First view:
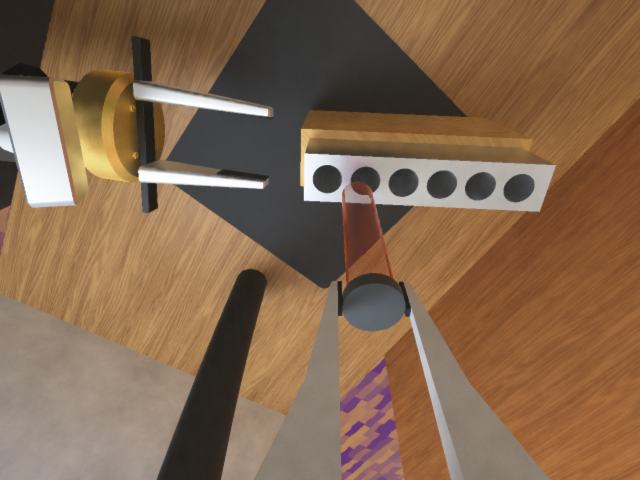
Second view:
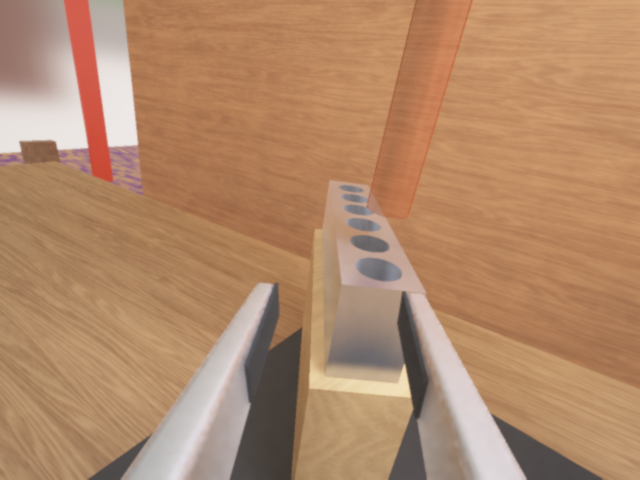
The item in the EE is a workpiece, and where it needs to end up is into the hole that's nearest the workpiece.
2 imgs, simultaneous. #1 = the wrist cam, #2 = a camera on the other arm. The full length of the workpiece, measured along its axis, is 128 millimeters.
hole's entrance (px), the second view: (369, 243)

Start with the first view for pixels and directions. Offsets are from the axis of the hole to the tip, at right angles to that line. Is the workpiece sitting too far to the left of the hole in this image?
Yes

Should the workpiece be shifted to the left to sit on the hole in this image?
No
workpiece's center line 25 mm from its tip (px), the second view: (399, 166)
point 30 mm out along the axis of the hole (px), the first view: (368, 194)

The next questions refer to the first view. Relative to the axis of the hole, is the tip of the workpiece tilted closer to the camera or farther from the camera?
closer

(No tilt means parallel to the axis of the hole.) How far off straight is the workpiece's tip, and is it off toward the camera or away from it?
2°, toward the camera
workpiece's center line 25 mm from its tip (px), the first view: (359, 209)
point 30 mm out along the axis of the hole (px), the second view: (379, 195)

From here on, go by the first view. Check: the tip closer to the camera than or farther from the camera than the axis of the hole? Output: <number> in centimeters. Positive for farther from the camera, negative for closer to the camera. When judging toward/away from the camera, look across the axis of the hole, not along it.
+0.18

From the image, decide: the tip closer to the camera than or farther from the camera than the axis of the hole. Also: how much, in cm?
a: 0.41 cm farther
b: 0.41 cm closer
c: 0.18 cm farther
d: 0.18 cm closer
c
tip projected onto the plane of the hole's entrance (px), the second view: (378, 249)
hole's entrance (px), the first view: (365, 181)
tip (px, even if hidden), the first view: (357, 195)
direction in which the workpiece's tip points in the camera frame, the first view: [0.03, -0.50, 0.87]
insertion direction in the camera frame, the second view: [-0.13, 0.90, 0.41]
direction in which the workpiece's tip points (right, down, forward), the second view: [-0.17, 0.90, 0.40]
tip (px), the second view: (386, 211)
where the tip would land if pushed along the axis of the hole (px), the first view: (355, 185)
